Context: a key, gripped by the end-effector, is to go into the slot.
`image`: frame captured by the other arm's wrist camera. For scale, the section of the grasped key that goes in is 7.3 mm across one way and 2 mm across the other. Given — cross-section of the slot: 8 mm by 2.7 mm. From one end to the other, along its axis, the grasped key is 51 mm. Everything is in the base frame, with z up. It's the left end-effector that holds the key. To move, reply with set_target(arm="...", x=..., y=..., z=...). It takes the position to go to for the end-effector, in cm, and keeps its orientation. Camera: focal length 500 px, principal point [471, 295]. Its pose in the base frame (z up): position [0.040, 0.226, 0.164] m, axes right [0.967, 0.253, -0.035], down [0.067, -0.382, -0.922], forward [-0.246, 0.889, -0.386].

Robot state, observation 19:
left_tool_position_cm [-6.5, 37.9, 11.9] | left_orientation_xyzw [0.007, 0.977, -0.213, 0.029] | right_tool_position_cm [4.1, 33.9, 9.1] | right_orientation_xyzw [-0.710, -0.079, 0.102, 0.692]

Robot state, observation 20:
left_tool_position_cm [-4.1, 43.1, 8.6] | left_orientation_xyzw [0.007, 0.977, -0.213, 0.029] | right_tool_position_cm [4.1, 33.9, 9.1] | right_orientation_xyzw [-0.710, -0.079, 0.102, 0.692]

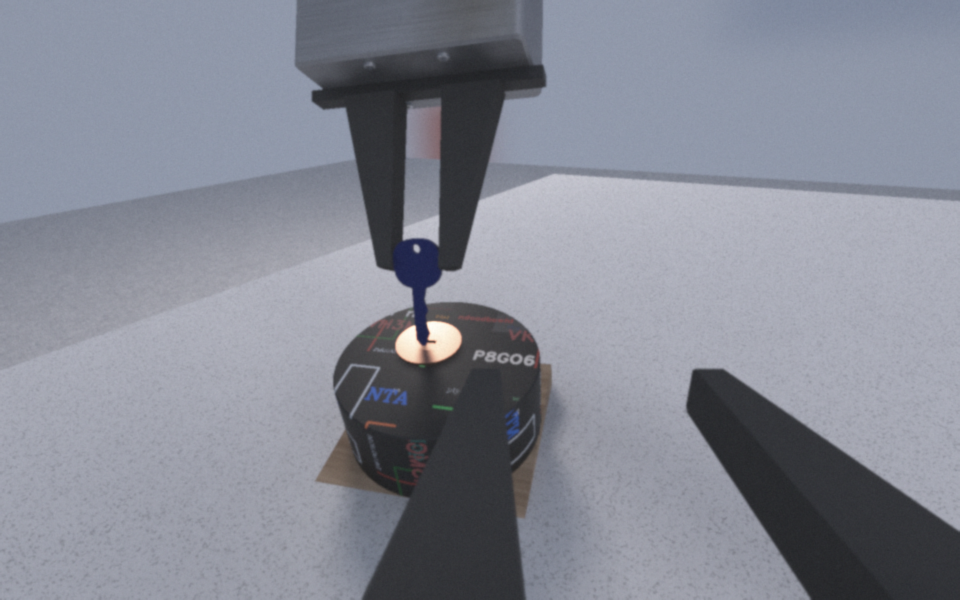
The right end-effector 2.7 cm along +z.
set_target(arm="right", x=4.1, y=33.9, z=11.8)
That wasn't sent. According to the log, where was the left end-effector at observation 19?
[-6.5, 37.9, 11.9]
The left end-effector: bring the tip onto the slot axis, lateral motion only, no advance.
set_target(arm="left", x=-4.0, y=43.5, z=8.7)
